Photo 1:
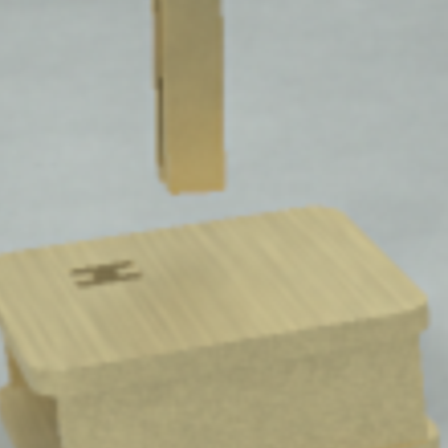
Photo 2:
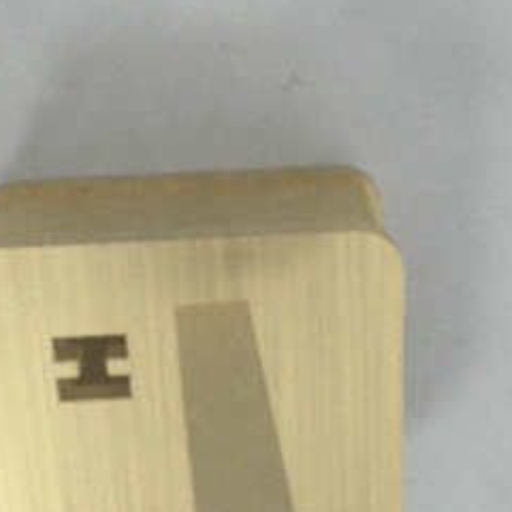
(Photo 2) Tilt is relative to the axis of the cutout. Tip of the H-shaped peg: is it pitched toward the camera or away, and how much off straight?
Toward, 2°
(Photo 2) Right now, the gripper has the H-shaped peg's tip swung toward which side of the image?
Left
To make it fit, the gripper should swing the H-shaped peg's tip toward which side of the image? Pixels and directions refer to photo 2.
Right
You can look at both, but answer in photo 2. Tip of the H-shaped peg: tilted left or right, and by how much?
Left by 5°
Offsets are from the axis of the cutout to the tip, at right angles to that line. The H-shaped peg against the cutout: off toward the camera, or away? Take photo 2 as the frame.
toward the camera
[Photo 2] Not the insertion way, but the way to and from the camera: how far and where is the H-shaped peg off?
14.8 mm too close to the camera
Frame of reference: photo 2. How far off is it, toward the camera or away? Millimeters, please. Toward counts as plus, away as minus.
+14.8 mm
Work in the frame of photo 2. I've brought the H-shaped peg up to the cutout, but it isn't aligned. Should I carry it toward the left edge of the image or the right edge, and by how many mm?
The left edge, 18.2 mm
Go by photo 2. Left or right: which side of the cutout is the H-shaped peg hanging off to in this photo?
right
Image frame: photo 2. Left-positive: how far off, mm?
-18.2 mm
